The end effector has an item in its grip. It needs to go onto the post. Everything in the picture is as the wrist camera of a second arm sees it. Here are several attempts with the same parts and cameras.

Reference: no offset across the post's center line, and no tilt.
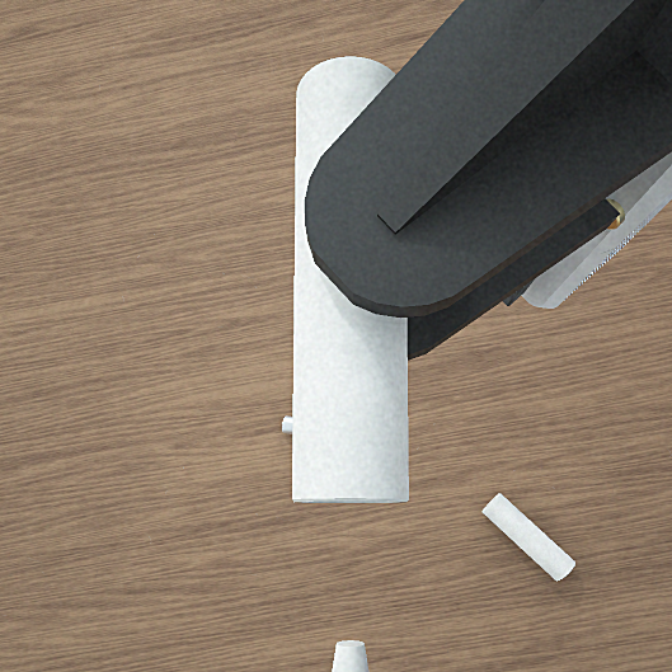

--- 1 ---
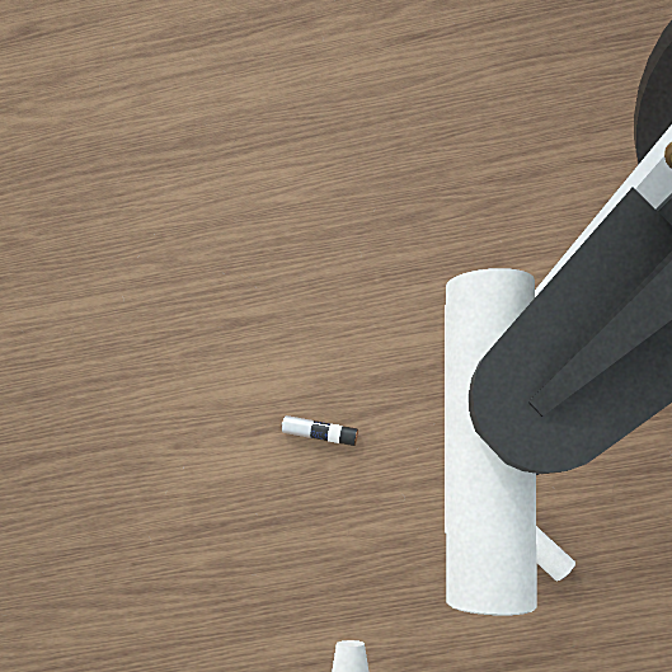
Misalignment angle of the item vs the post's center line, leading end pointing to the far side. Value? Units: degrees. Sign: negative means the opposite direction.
3.7

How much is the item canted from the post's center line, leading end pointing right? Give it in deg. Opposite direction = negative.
-0.8

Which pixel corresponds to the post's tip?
x=350, y=643

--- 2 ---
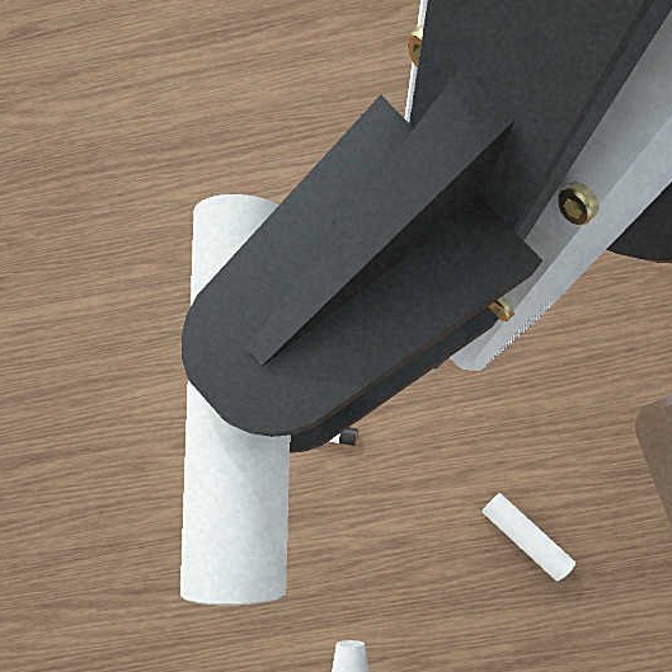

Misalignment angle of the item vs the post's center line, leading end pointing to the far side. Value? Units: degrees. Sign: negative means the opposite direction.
3.1

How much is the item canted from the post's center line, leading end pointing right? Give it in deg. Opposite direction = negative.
-0.8

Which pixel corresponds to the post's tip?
x=350, y=643

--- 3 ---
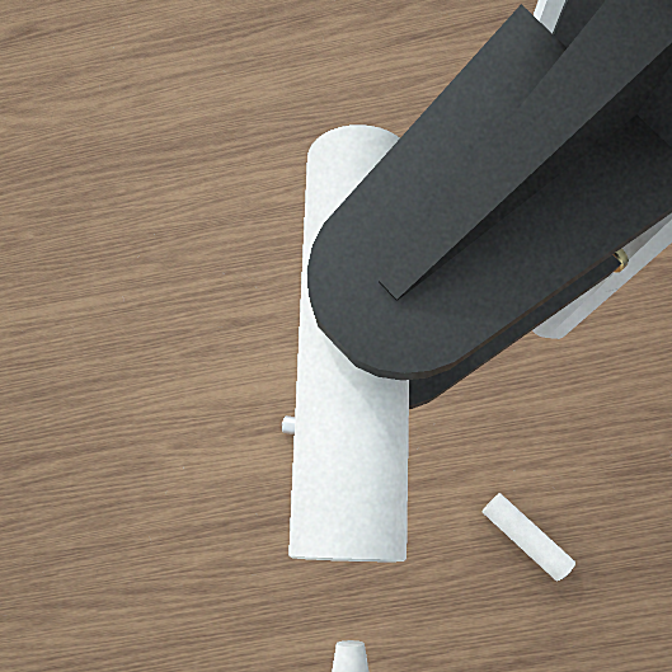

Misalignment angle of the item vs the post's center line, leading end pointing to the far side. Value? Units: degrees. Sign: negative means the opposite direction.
-2.8

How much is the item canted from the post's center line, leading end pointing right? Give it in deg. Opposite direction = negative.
-1.8

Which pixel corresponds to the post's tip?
x=350, y=643

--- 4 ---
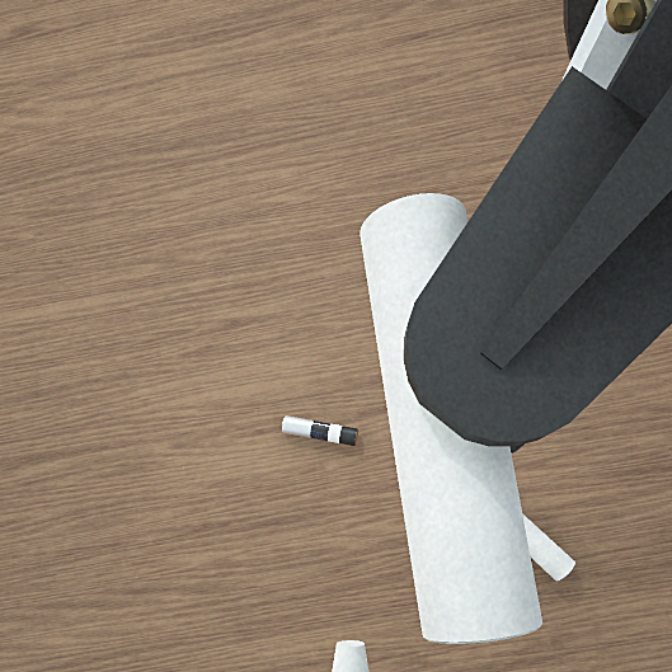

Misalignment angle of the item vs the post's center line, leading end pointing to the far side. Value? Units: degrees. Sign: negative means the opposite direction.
-1.4

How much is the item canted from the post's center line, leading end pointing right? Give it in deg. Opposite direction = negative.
8.4

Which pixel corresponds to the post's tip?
x=350, y=643

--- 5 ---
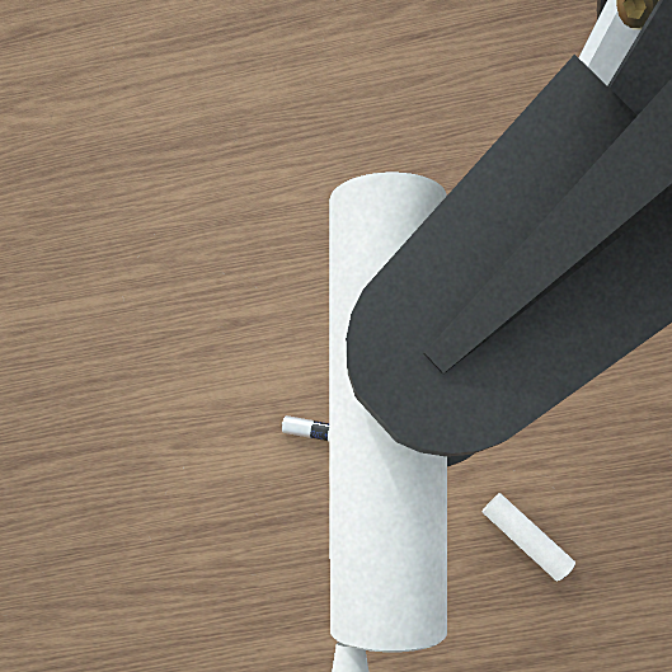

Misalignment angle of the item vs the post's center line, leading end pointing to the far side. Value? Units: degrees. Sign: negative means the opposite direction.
6.1

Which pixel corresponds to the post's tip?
x=350, y=643

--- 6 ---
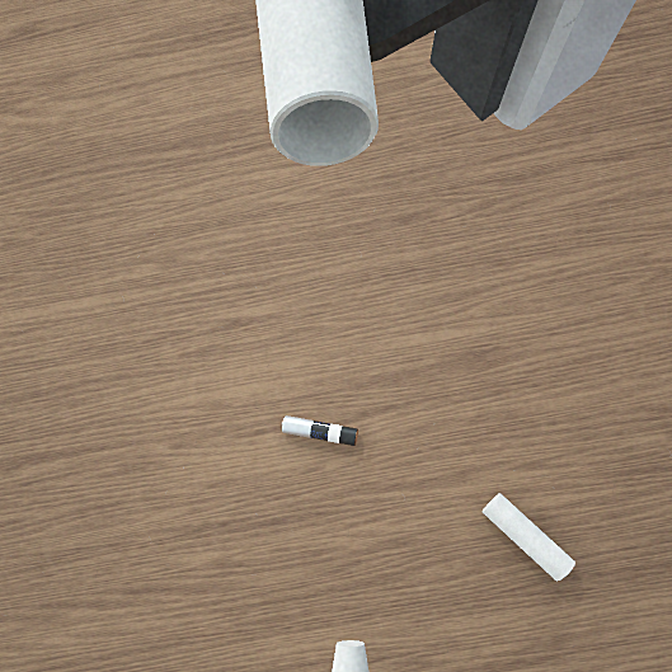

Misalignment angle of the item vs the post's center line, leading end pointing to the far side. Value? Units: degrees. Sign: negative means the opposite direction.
0.0

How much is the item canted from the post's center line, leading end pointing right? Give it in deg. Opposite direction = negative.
6.6

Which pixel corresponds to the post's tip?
x=350, y=643

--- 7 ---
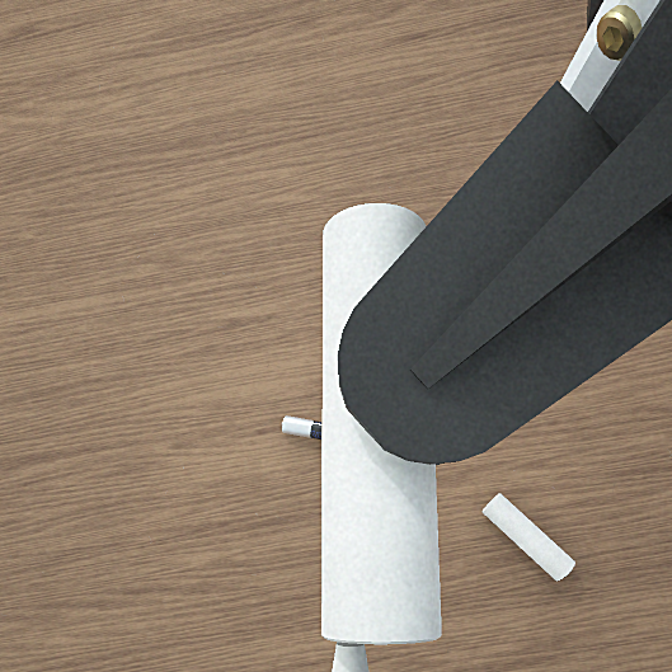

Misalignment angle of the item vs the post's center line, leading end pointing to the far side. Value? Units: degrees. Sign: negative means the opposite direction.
-5.3

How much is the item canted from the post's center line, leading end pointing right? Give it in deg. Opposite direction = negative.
0.5

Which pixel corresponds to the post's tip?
x=350, y=643
